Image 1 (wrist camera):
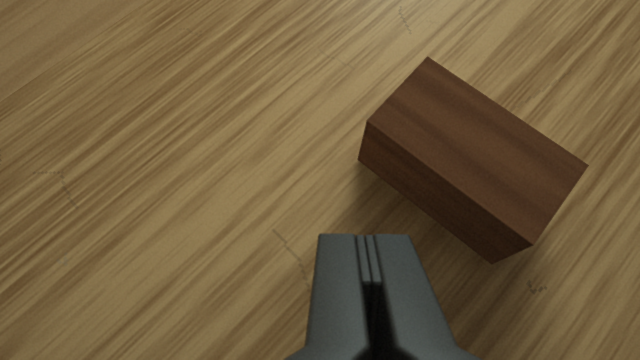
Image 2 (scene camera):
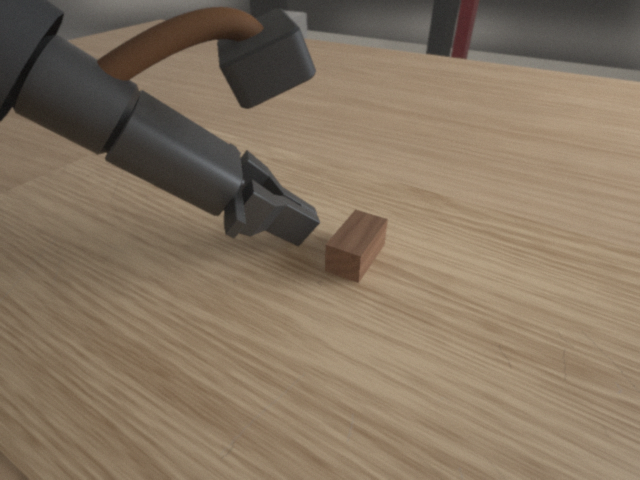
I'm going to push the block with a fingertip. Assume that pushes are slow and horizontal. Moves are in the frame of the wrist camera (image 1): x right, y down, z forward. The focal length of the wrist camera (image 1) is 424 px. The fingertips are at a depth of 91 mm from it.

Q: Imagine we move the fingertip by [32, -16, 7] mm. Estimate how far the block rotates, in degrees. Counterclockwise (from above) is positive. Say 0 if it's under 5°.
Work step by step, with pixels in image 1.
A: The push goes from [360, 278] to [497, 201].
In image 1, it goes mostly right.
The center of mass is at [460, 162].
The push's line passes below the center of mass.
Pushing right, below the center of mass, turns it counterclockwise.
Answer: 41
